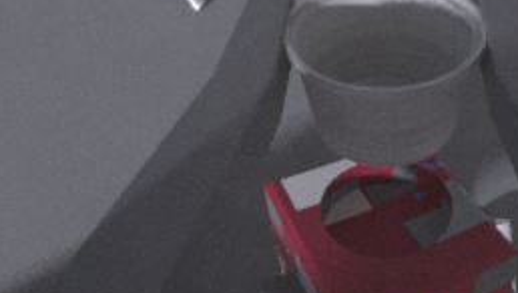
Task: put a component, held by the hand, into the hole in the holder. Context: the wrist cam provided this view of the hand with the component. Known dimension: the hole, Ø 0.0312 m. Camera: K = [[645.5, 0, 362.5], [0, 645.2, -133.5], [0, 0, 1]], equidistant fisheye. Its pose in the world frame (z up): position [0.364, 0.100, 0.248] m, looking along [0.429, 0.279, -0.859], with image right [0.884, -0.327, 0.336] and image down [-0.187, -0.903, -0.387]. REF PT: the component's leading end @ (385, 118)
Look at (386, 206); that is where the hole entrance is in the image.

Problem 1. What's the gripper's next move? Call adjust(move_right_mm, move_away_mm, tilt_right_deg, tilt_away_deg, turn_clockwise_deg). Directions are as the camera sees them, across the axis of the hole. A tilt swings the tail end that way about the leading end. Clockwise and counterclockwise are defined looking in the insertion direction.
adjust(-0.1, -0.6, 0, 0, 0)
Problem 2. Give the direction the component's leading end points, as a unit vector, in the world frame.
[0.00, -0.76, -0.65]
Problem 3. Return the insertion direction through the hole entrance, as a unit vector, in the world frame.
[0.00, -0.76, -0.65]
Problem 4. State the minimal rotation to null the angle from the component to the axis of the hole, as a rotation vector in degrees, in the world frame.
[0, 0, 0]
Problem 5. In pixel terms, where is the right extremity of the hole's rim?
(452, 204)
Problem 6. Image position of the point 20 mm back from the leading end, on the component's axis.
(385, 41)
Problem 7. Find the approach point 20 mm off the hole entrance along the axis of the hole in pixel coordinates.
(385, 148)
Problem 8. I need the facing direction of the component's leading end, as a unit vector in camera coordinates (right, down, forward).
[0.03, 0.94, 0.35]
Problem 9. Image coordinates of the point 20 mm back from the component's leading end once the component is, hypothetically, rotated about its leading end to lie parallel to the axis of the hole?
(385, 42)
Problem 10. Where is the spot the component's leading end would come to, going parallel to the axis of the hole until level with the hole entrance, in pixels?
(386, 204)
